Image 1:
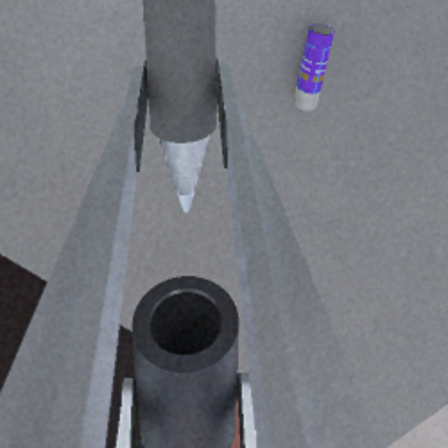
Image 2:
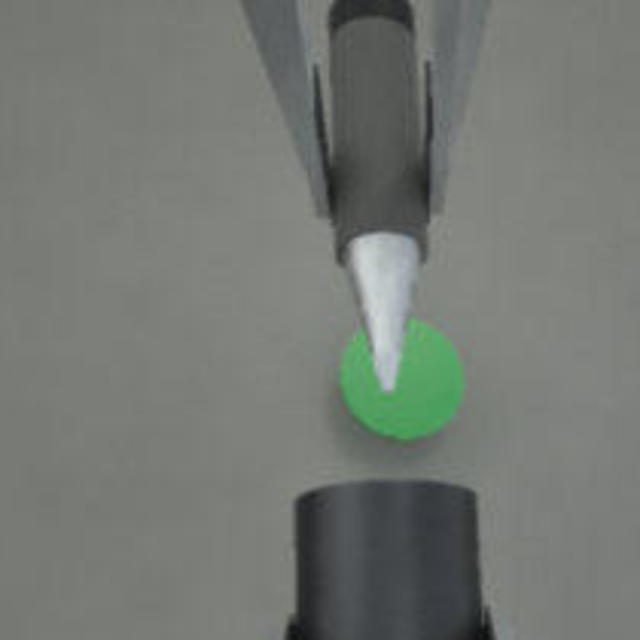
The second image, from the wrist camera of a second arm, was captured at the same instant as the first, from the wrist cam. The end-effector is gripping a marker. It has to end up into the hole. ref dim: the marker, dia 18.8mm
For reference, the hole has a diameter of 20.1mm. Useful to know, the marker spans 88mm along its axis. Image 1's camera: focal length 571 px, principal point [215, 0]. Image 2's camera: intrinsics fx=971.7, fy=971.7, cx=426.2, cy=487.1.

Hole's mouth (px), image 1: [185, 320]
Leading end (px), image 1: [186, 209]
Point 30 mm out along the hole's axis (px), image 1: [183, 241]
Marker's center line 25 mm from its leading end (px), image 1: [183, 137]
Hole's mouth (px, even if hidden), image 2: [386, 501]
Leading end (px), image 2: [387, 392]
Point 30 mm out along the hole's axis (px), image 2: [380, 335]
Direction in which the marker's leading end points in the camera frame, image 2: [0.05, 0.96, -0.28]
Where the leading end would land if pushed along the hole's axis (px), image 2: [392, 520]
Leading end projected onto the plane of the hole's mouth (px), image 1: [187, 272]
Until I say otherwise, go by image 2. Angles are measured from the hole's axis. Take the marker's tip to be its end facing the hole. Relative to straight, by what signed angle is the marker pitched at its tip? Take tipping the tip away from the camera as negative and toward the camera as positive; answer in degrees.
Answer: +3°
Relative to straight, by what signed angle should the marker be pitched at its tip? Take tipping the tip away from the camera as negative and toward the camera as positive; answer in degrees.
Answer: -3°
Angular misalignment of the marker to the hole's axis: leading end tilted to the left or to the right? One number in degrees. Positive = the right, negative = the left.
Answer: 1
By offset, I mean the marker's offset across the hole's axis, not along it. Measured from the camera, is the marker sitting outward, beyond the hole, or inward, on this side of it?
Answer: Outward
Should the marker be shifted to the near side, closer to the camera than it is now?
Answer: Yes
